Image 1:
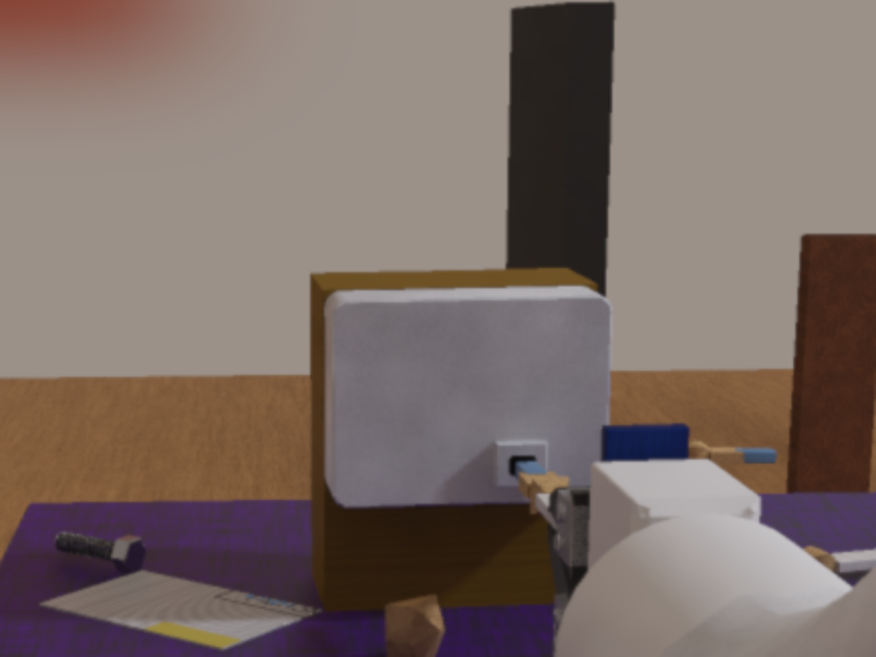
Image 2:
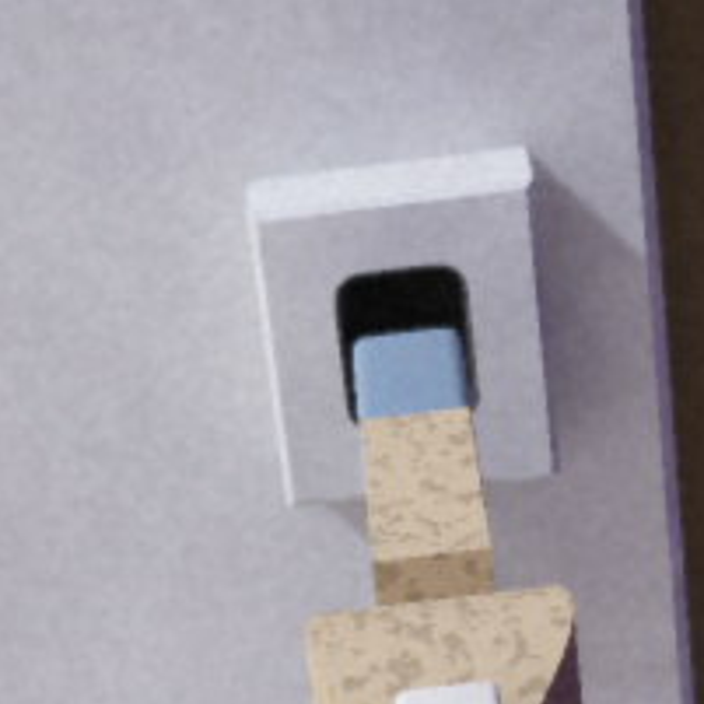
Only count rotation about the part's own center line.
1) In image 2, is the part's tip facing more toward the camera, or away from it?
away
